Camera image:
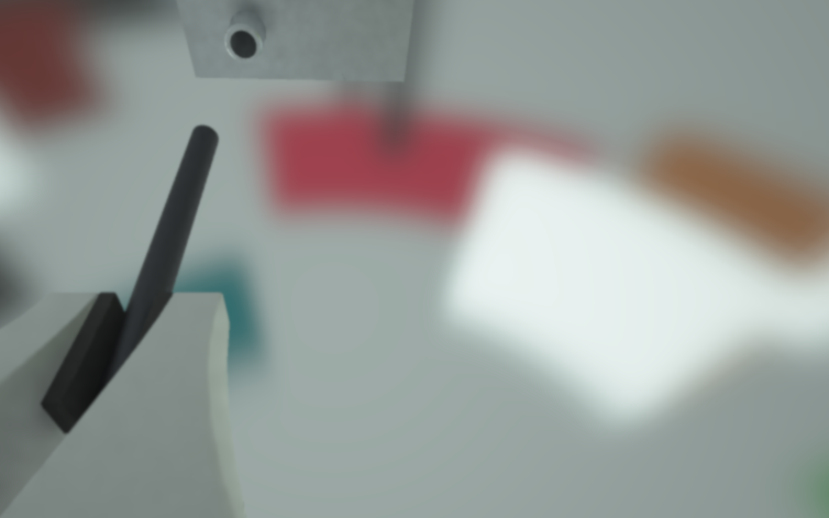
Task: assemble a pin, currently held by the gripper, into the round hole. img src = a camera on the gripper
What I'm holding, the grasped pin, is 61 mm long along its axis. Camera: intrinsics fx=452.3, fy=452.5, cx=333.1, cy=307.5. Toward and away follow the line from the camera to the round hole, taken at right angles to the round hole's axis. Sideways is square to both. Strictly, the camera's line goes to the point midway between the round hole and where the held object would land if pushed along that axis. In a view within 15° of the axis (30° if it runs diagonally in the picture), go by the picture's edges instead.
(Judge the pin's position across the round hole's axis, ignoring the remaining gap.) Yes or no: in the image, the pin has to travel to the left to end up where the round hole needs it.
No

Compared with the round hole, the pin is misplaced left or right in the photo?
Left

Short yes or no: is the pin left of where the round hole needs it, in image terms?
Yes

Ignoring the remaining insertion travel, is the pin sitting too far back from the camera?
Yes.
